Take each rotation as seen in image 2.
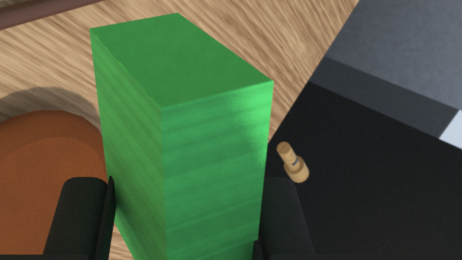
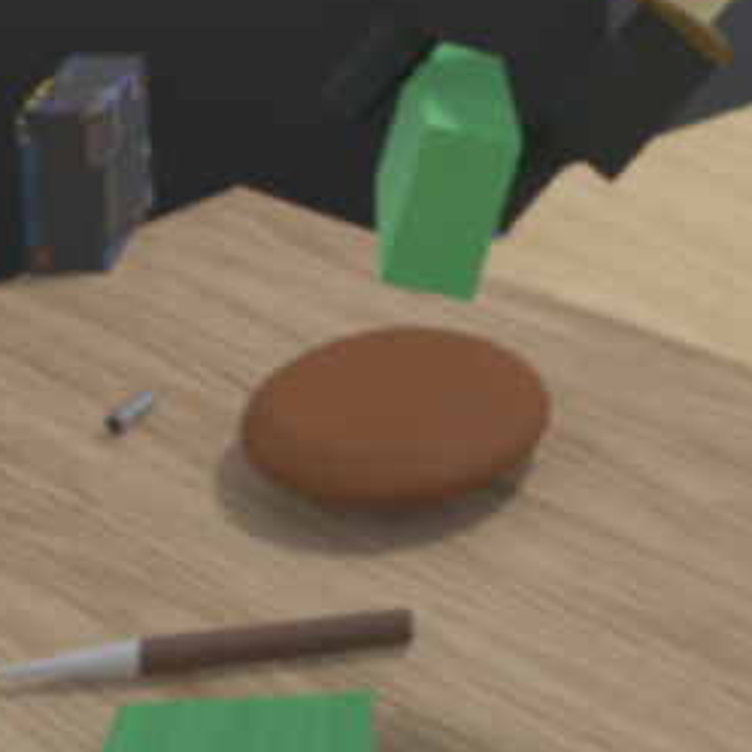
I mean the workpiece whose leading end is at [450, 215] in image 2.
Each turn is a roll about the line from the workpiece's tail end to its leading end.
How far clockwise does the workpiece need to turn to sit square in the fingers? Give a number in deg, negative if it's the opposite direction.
25
